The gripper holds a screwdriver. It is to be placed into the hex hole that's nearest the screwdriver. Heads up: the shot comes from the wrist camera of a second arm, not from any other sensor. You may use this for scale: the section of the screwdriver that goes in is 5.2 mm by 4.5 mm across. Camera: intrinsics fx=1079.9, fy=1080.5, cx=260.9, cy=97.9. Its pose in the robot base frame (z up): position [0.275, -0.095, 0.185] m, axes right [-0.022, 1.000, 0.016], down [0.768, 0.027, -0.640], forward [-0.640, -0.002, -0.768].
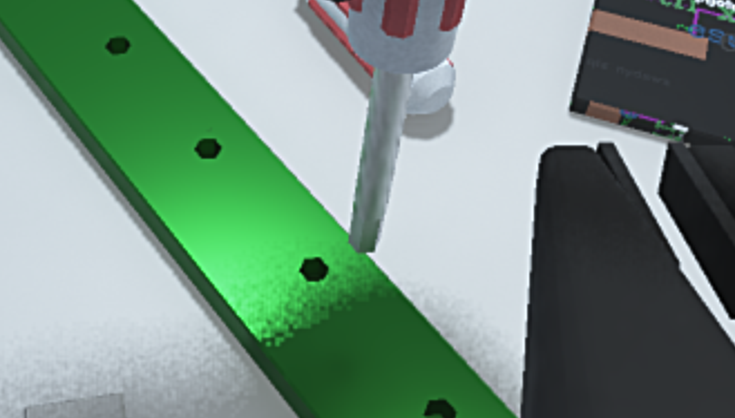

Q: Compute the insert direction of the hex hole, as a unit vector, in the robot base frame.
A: [0.00, 0.00, -1.00]

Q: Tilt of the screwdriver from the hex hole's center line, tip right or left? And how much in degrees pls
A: 0°

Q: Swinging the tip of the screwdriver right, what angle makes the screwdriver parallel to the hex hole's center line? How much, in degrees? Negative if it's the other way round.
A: 0

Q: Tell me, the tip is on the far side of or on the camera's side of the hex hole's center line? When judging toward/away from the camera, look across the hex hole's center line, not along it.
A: camera's side

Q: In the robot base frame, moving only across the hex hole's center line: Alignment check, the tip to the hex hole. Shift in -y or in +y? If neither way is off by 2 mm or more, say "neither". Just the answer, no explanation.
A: -y

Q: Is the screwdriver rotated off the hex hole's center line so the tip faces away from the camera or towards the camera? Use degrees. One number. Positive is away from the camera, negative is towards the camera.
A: 0

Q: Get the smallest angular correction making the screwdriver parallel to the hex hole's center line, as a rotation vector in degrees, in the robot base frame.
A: [0, 0, 0]
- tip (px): (363, 242)
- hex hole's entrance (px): (314, 269)
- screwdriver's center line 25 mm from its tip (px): (380, 147)
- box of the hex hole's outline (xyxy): [299, 257, 328, 281]
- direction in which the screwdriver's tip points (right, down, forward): [-0.02, 0.64, 0.76]
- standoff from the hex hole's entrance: 22.1 mm
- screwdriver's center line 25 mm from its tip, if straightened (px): (379, 148)
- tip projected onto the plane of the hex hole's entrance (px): (352, 309)
